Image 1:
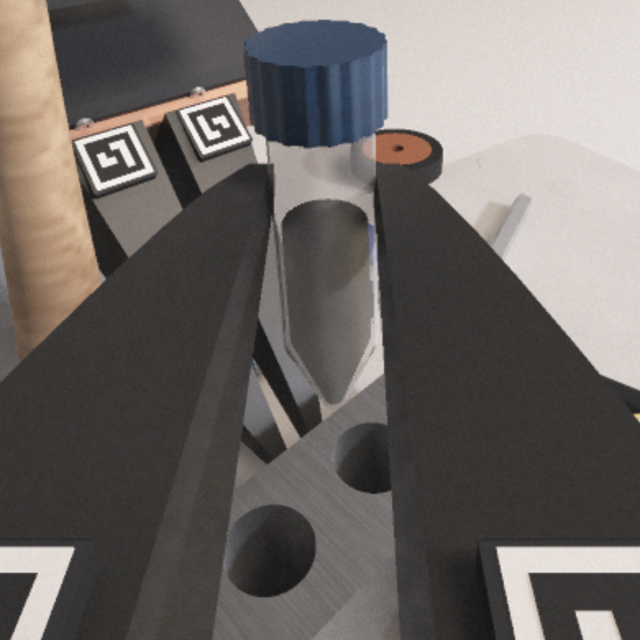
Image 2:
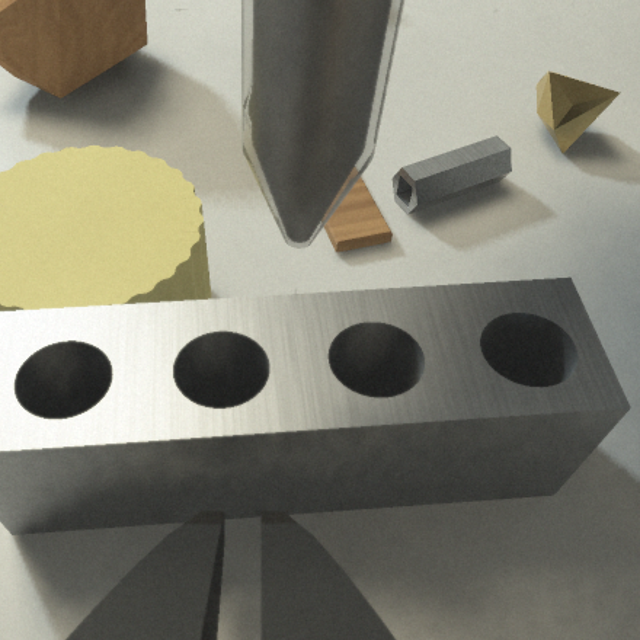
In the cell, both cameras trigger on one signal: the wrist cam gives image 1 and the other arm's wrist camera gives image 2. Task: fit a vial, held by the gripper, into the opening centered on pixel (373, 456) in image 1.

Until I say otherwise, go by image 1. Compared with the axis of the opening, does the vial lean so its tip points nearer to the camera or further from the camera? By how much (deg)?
Further, 1 degree
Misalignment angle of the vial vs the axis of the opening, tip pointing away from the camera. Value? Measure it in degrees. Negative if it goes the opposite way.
1
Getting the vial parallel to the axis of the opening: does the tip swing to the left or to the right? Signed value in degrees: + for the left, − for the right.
1
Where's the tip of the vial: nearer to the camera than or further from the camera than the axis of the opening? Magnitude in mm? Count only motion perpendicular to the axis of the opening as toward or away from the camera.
Nearer, 10.9 mm
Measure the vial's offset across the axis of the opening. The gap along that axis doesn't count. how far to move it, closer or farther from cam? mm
farther, 10.9 mm
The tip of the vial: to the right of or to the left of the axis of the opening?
Left
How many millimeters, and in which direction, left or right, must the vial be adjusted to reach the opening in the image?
7.8 mm, right
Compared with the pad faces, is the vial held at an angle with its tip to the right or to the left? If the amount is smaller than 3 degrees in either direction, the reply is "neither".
neither
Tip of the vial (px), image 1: (334, 399)
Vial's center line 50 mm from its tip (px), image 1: (321, 168)
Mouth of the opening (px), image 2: (221, 368)
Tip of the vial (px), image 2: (298, 238)
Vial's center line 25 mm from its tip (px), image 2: (315, 67)
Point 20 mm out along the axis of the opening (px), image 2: (213, 290)
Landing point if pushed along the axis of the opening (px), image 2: (291, 354)
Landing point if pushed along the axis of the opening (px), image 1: (336, 502)
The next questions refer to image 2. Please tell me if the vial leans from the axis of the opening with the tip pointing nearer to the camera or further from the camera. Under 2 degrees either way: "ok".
ok
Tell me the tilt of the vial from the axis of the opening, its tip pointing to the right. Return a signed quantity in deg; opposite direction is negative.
-2
